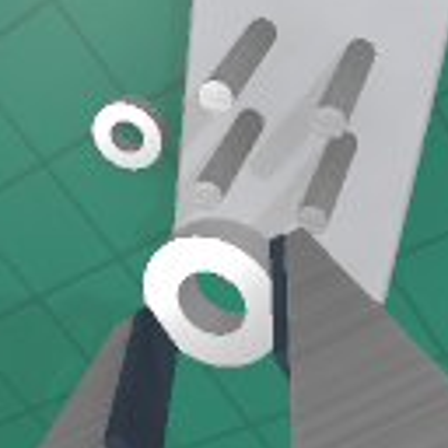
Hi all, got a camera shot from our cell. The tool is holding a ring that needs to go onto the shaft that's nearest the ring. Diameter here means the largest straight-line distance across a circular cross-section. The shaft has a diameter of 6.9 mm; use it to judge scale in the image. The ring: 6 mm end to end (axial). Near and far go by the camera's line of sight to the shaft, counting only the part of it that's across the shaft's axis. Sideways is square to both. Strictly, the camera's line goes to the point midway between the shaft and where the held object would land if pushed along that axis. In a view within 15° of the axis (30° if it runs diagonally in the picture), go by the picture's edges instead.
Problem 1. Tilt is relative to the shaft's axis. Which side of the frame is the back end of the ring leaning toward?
Left

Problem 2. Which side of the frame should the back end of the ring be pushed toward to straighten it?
Right

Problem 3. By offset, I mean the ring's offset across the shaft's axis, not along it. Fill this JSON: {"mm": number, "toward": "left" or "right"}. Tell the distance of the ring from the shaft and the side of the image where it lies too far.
{"mm": 3.7, "toward": "left"}

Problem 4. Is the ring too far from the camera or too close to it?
Too close to the camera, by 4.1 mm.

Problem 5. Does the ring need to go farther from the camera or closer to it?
Farther from the camera, by 4.1 mm.

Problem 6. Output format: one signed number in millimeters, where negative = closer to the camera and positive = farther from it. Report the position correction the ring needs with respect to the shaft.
4.1
